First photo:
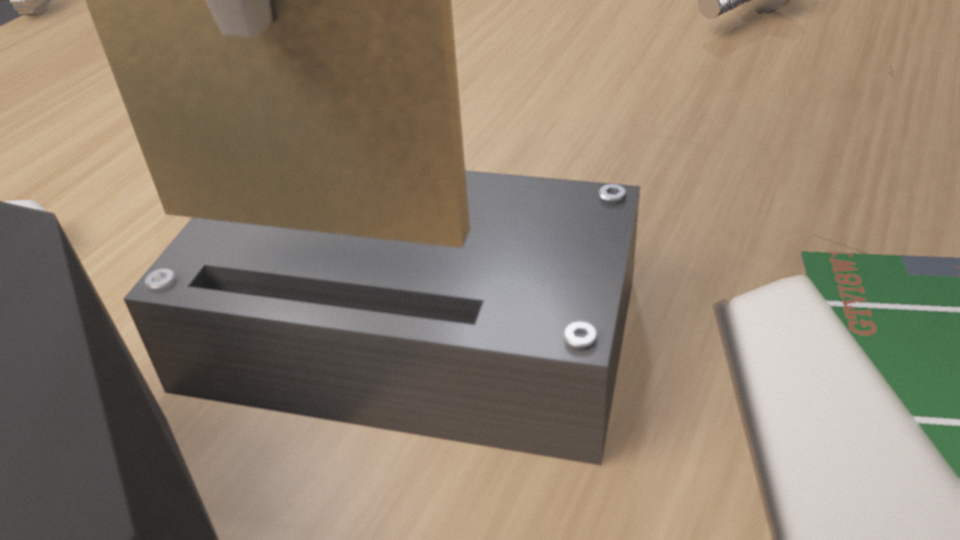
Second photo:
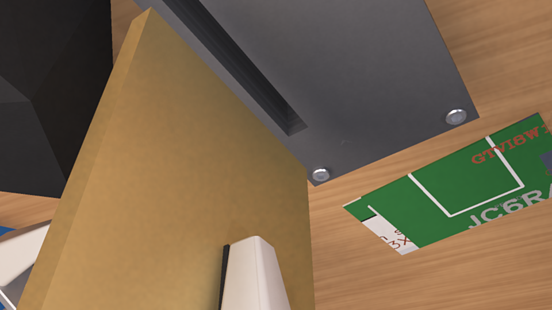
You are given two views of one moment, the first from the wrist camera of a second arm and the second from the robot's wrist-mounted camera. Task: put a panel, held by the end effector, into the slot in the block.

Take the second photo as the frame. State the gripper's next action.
It's lined up and straight, so guide it straight in.
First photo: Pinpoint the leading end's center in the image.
x=313, y=222
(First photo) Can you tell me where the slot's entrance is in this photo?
x=331, y=293
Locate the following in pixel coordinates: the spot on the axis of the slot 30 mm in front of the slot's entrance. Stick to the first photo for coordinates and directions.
x=302, y=161
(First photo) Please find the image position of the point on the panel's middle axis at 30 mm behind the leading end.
x=278, y=70
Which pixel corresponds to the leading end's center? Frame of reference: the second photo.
x=232, y=105
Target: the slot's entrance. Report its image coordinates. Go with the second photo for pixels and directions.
x=237, y=64
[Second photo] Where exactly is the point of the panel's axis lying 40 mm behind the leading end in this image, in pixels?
x=218, y=255
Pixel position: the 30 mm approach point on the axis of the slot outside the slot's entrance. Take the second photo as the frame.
x=230, y=146
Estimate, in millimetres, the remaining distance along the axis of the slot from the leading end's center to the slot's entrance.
17.0 mm
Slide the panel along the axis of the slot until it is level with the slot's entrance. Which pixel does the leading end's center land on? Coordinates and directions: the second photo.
x=236, y=62
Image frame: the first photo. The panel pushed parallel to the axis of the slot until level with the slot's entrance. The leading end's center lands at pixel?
x=329, y=292
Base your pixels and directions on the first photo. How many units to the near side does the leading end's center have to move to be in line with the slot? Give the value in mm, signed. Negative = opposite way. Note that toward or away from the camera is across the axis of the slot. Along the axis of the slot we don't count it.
0.2
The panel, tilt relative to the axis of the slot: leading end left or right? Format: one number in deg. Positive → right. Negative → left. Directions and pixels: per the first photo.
0
